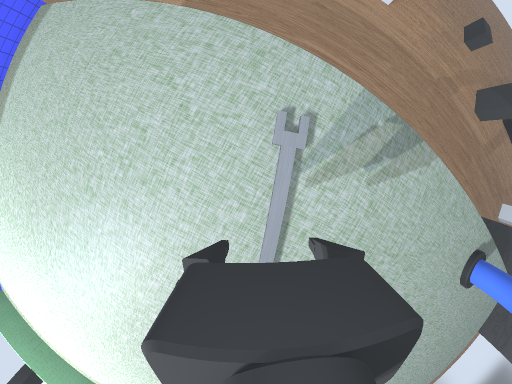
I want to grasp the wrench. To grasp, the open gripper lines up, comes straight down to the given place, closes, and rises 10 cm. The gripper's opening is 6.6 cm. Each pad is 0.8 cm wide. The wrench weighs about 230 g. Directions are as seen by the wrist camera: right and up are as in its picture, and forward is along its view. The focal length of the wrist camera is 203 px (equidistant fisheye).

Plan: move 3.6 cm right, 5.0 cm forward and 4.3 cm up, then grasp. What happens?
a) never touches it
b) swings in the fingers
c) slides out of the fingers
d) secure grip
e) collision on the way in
d
